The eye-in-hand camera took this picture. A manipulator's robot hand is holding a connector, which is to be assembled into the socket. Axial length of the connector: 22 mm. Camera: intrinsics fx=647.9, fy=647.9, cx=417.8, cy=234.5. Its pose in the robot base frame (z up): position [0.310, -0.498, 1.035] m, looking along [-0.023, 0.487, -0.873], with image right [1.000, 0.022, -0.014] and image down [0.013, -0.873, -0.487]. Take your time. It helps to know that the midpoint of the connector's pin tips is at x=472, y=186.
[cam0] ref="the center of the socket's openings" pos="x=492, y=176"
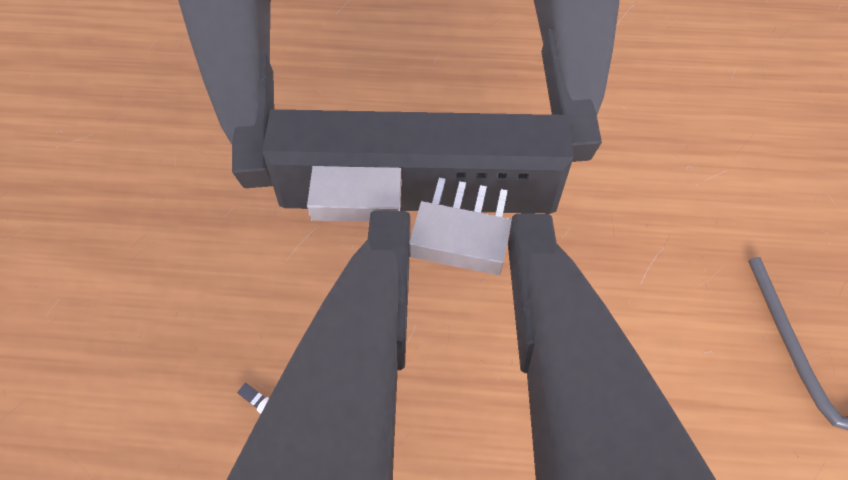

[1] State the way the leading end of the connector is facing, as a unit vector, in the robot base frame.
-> [0.21, 0.98, -0.07]
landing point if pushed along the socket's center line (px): x=472, y=176
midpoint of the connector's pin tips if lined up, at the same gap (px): x=492, y=186
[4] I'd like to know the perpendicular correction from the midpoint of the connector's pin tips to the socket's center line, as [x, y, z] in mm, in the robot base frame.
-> [4.8, 0.0, 0.0]
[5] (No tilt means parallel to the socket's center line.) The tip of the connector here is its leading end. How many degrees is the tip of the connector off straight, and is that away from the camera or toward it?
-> 2°, away from the camera
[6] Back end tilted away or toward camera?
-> toward
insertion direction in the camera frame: [0.02, -0.84, 0.54]
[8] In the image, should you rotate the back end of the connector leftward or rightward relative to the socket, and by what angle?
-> Rightward, 12°
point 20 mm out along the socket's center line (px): x=495, y=245
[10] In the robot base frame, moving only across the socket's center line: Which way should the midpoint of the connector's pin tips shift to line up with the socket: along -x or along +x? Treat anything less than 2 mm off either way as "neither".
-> +x
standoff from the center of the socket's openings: 3.0 mm
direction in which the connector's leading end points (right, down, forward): [0.23, -0.81, 0.53]
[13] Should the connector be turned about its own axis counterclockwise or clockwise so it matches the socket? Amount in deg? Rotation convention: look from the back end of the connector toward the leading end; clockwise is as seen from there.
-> 0 degrees
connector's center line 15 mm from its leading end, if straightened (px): x=474, y=238
